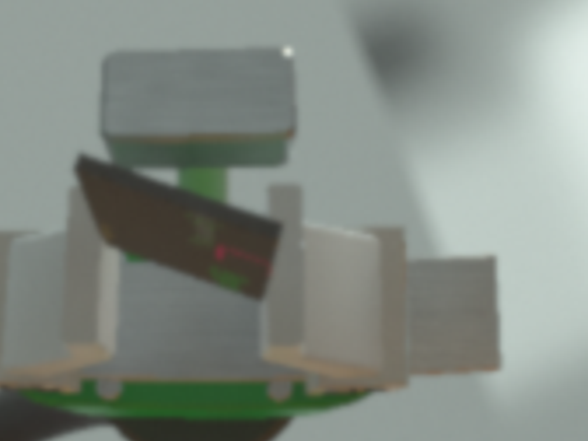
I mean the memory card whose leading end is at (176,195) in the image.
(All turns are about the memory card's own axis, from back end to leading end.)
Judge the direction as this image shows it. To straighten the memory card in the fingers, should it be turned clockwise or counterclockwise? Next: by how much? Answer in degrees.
20° counterclockwise
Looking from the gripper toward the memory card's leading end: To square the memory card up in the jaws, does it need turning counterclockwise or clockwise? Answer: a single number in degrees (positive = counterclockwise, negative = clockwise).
-20
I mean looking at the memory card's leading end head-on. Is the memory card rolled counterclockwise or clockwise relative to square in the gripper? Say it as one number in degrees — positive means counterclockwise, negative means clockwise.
-20
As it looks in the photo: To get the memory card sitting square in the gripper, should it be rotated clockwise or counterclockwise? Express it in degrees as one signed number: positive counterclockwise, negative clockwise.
20
